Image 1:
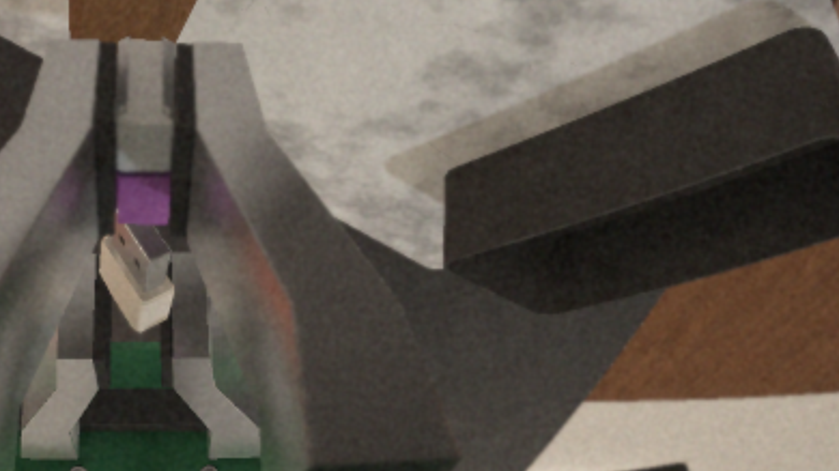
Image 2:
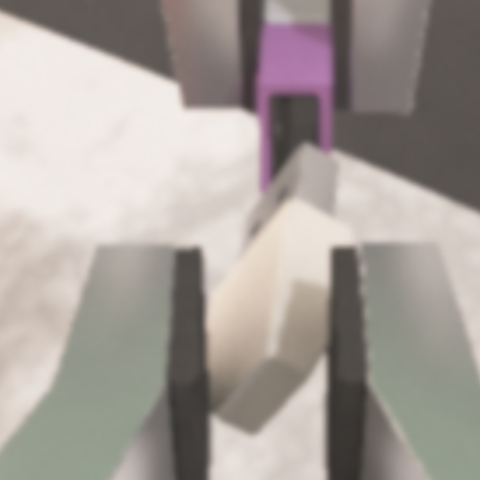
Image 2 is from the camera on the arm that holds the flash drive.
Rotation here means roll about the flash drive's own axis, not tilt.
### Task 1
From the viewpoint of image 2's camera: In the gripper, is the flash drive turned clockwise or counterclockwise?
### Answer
Clockwise
